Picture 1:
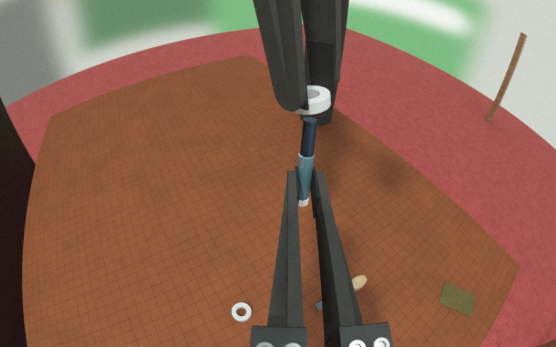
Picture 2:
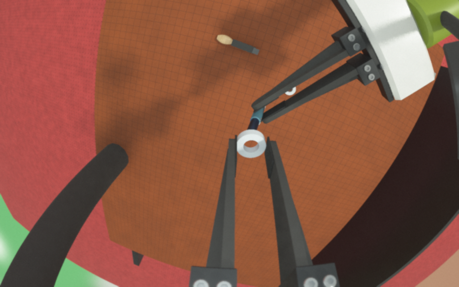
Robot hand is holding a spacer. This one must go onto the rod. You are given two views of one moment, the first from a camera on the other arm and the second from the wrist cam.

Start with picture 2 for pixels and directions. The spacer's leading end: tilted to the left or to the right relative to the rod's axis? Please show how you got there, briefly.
Leading end at x=250, y=141
10 mm back along its center line: x=251, y=149
If it were straight, that would be at x=247, y=149
The difference has a component of 3.6 px to the right
At about 1.41 px/mm, that's 3.6 / 1.41 = 2.6 mm
Its tail end leans asin(2.6 / 10) = 15° that way, so its leading end points to the left
Answer: Left
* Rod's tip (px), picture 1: x=310, y=119
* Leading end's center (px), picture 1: x=309, y=104
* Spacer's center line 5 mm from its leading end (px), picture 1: x=308, y=96
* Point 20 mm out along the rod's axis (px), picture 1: x=314, y=83
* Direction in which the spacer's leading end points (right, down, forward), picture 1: [0.14, 0.73, 0.67]
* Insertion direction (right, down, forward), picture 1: [-0.05, 0.85, 0.53]
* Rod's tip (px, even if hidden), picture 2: x=250, y=134
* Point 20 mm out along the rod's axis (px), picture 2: x=244, y=149
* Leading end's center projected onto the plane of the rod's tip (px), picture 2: x=252, y=135
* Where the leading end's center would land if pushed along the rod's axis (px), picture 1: x=307, y=120
